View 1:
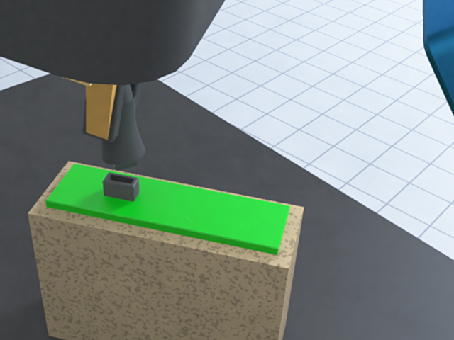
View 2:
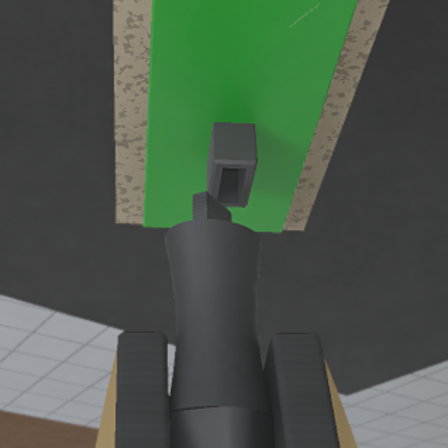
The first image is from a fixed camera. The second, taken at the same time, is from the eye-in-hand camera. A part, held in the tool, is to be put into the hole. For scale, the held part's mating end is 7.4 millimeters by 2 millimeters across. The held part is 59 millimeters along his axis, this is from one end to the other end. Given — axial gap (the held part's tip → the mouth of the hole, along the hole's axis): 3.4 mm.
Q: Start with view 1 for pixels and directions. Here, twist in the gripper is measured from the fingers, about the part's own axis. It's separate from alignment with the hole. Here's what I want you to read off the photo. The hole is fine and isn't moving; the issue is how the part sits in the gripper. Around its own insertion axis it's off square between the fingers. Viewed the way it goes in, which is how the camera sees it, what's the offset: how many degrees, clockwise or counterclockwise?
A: 31 degrees counterclockwise
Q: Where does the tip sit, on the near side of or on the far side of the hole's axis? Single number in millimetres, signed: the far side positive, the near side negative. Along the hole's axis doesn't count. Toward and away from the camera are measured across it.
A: 2.0
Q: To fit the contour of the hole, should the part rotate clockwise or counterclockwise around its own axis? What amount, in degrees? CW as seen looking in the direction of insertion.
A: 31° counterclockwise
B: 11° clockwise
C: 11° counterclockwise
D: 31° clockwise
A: D
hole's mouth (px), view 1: x=120, y=179
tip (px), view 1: x=126, y=167
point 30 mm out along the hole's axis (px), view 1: x=116, y=101
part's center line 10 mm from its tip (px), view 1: x=121, y=142
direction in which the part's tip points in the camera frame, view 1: [0.06, 0.80, 0.60]
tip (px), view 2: x=212, y=203
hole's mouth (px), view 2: x=231, y=186
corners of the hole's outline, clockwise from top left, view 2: x=222, y=167, x=246, y=168, x=238, y=203, x=216, y=202
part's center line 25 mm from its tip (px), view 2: x=219, y=401
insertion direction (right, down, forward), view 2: [0.04, -0.83, 0.55]
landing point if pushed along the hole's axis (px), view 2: x=211, y=181
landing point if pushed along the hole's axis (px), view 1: x=126, y=175
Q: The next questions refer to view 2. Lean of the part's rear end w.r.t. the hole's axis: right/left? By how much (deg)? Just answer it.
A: right, 1°
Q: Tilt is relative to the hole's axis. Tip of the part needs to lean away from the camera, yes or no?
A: Yes
